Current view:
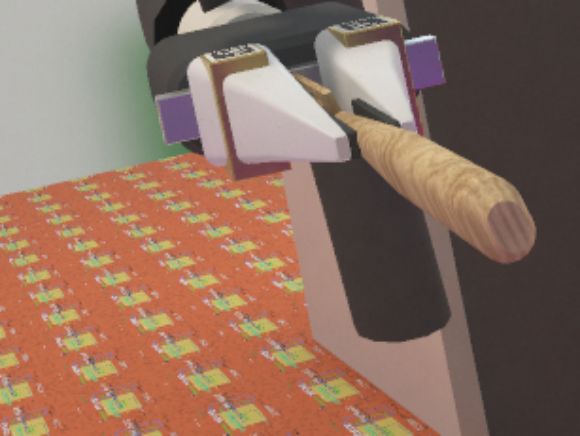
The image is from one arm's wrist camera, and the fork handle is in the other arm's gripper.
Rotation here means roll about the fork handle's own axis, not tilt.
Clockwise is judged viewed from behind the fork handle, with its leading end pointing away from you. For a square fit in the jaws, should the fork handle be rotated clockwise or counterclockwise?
counterclockwise
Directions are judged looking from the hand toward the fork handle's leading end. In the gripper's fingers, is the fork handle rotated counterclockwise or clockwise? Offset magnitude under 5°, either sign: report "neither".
clockwise
